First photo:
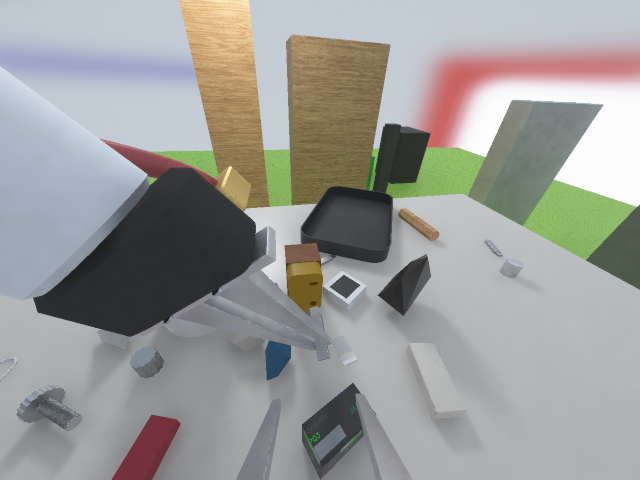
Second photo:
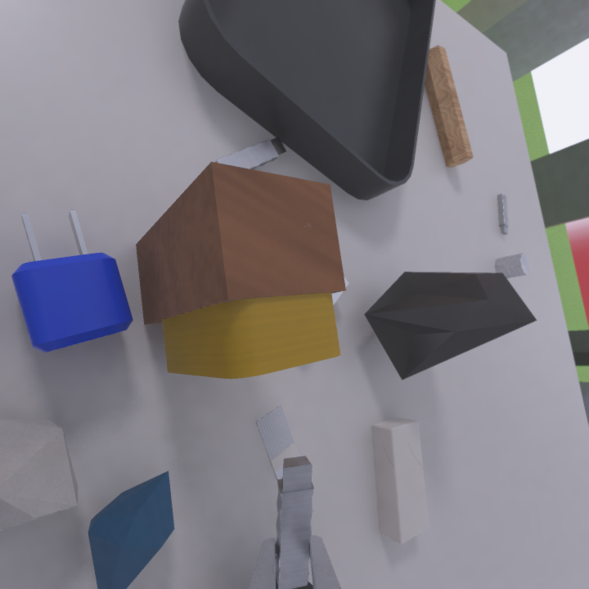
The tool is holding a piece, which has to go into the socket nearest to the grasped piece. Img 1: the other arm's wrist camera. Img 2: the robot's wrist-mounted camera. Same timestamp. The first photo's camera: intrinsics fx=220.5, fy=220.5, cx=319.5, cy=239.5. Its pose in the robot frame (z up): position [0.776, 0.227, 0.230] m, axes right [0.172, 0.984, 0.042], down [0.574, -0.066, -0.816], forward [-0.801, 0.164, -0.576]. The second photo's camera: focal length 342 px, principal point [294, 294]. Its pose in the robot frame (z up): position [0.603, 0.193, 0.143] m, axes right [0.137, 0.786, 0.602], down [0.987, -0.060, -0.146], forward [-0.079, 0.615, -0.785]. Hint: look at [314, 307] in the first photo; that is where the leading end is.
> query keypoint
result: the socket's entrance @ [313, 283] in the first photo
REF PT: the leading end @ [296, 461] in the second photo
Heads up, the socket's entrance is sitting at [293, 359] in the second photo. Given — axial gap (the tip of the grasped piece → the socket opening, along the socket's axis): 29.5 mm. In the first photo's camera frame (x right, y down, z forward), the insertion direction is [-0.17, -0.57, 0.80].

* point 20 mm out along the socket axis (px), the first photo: [316, 298]
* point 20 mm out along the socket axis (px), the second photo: [302, 425]
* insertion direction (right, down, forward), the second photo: [-0.14, -0.99, 0.08]
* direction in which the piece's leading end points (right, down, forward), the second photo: [0.03, -0.97, -0.23]
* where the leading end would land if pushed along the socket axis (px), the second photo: [283, 361]
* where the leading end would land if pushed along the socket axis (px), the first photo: [310, 284]
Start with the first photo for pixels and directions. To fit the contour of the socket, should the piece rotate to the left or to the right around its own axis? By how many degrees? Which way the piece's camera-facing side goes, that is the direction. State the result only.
right, 25°
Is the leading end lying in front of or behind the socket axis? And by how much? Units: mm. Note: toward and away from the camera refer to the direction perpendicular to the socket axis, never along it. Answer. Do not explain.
behind, 0.3 mm
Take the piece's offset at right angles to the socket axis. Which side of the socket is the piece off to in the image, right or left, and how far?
Left, 3.6 mm
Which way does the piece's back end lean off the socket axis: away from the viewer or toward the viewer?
away
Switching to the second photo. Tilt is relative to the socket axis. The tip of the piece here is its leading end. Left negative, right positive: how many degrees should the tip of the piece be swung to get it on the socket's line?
-9°
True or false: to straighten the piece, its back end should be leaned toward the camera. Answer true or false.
true
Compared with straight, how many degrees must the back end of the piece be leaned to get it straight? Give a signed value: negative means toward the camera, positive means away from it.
-18°
